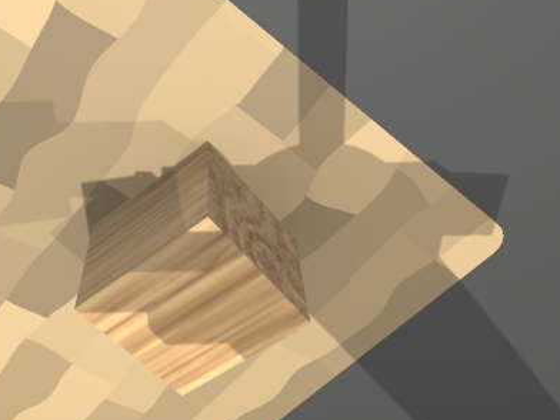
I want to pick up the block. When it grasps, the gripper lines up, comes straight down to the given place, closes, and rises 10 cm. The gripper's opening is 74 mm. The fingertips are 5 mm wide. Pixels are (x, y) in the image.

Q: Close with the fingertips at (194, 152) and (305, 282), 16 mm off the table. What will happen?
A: It's held firmly, and lifts cleanly.
